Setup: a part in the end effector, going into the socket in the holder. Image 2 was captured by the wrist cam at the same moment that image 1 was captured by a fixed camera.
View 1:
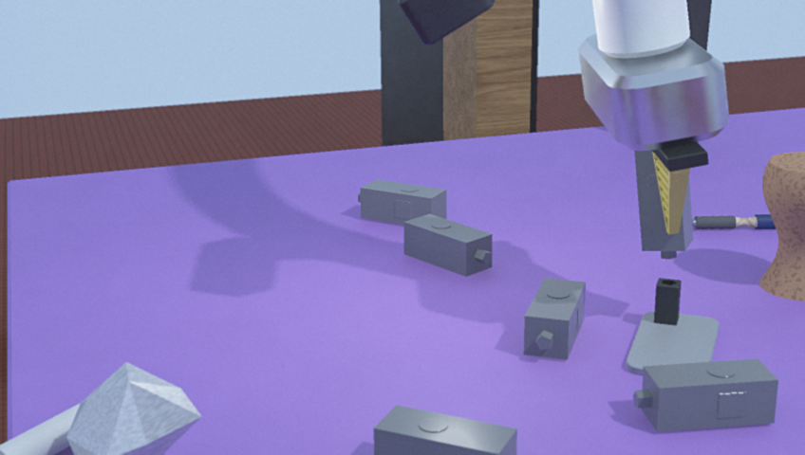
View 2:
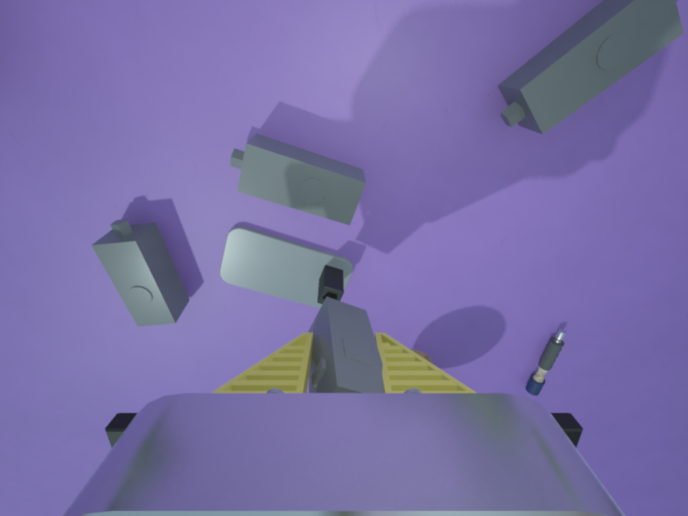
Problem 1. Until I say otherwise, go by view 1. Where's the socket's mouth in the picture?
[668, 282]
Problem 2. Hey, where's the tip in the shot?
[668, 257]
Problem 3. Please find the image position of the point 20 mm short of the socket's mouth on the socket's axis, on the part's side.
[671, 243]
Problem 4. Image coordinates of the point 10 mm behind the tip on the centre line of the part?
[667, 237]
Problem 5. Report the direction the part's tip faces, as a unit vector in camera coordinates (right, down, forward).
[0.12, 0.96, 0.24]
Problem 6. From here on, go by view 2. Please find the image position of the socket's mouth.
[330, 297]
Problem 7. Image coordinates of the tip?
[335, 313]
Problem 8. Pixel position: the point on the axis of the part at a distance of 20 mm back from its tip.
[340, 342]
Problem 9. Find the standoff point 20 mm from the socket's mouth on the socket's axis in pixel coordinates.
[329, 326]
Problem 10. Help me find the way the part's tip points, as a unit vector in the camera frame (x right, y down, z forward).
[-0.11, -0.42, 0.90]
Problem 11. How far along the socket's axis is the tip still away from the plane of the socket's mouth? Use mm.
11.8 mm
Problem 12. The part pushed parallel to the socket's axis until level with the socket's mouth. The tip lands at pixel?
[335, 297]
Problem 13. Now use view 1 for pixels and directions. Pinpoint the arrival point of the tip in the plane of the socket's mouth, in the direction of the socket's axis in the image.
[667, 280]
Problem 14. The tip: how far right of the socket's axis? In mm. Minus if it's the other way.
-0.8
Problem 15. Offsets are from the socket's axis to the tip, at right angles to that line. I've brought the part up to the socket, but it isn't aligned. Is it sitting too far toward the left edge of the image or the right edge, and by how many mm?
The left edge, 0.8 mm
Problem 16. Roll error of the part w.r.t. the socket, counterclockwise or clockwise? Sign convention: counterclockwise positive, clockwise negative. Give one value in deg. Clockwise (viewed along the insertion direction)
-5.6
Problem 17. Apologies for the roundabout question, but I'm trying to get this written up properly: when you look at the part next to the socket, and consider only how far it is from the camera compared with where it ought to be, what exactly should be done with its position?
Move it closer to the camera
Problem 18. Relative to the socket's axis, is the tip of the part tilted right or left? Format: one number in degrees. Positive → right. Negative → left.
7.2
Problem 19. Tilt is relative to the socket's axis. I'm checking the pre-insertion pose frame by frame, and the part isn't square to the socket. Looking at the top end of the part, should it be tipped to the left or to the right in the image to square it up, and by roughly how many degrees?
To the right, about 7.2°
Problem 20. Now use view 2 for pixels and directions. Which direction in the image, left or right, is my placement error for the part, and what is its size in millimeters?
Right, 2.6 mm
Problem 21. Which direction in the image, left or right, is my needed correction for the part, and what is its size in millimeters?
Left, 2.6 mm
